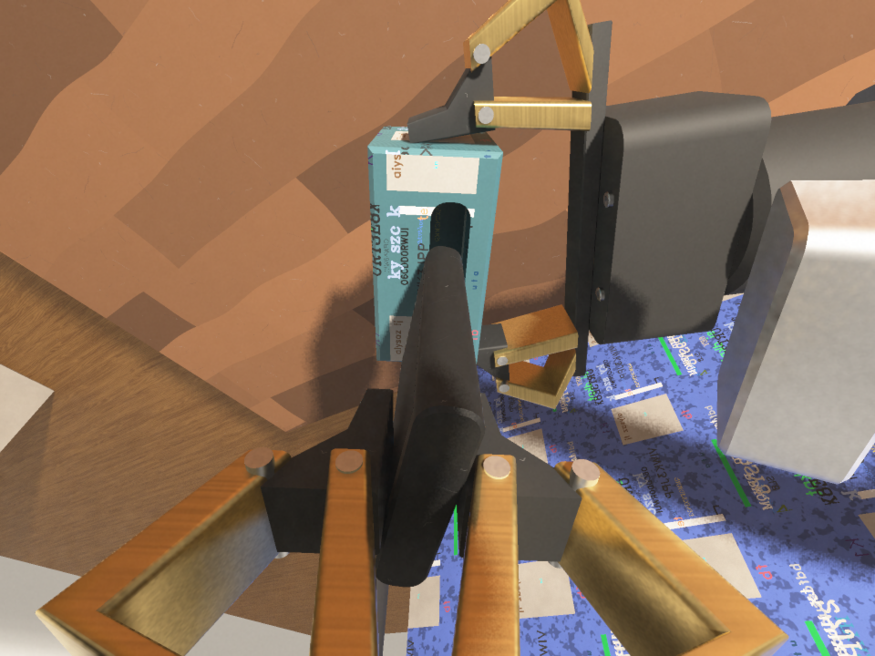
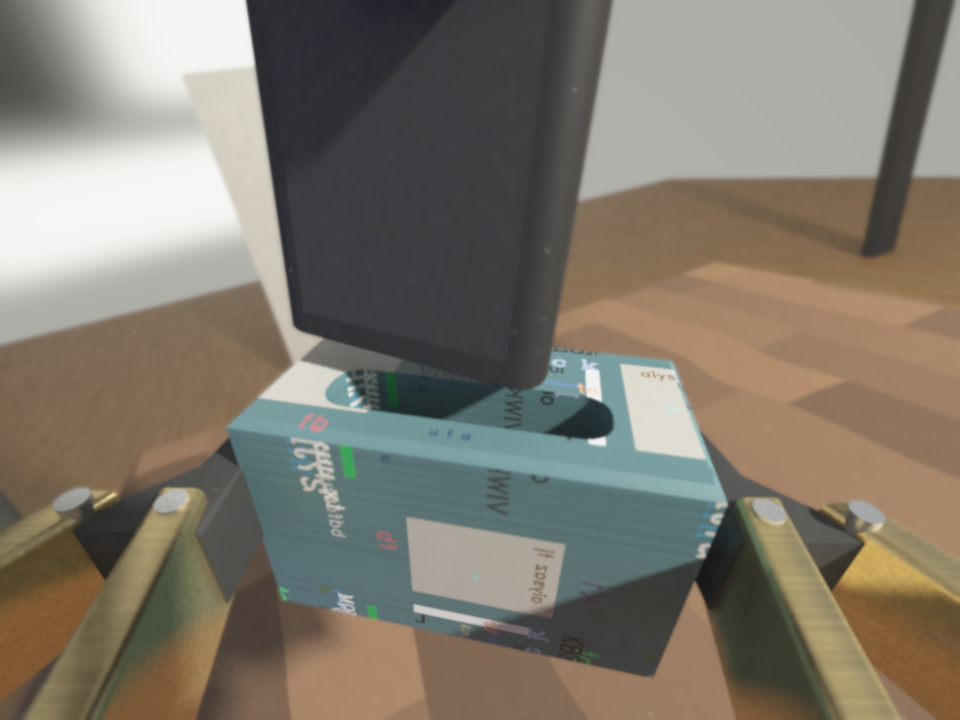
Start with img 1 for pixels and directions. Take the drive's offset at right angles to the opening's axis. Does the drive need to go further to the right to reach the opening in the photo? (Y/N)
Y

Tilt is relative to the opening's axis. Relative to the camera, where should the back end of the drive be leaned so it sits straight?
Away from the camera

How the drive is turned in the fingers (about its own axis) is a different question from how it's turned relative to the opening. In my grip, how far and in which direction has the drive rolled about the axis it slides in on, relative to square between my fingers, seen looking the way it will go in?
11° clockwise

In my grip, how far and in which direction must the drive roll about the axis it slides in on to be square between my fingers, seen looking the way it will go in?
11° counterclockwise

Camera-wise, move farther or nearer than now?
Nearer

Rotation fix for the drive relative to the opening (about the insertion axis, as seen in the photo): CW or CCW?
CCW

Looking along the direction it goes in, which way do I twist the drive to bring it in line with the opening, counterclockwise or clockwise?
Twist it 11° counterclockwise.
